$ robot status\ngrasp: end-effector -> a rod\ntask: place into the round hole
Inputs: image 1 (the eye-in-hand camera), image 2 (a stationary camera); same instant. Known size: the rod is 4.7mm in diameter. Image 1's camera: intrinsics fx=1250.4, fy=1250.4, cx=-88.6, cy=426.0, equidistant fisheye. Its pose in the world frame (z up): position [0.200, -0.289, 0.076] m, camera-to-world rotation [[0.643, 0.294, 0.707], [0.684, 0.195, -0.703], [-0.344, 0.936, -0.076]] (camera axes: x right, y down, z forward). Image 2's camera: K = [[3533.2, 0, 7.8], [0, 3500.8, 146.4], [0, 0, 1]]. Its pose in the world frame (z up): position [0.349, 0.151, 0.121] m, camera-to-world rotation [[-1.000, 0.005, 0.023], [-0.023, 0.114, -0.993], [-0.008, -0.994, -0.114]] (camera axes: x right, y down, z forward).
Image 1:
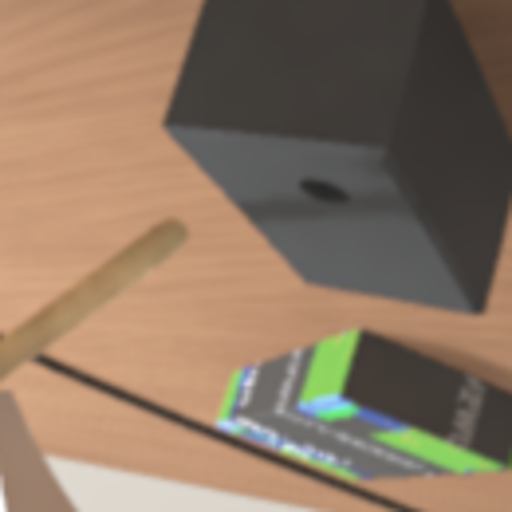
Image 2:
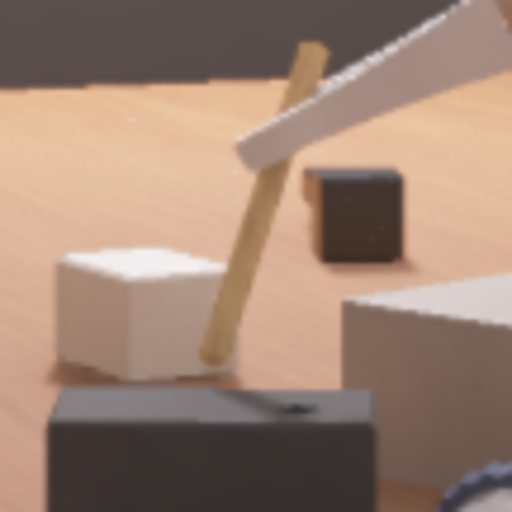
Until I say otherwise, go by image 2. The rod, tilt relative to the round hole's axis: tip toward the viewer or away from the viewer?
toward
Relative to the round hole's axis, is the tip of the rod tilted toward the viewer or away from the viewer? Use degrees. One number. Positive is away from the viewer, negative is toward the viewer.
-30
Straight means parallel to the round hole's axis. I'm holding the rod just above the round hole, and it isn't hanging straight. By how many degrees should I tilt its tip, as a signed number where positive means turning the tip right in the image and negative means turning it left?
17°
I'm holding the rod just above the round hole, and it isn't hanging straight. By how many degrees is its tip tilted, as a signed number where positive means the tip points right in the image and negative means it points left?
-17°
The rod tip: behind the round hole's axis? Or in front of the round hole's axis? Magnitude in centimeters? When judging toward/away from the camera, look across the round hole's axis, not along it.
2.55 cm behind
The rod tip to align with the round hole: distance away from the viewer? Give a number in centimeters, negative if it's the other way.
-2.55
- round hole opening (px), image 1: (324, 191)
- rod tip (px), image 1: (184, 225)
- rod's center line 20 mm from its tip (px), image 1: (65, 312)
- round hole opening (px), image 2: (297, 408)
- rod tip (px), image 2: (210, 366)
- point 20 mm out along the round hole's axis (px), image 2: (297, 274)
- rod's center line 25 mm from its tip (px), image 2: (256, 223)
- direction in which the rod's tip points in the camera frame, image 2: [-0.31, 0.88, -0.37]
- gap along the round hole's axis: 0.17 cm
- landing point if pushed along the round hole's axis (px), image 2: (210, 377)
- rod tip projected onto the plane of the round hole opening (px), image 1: (188, 213)
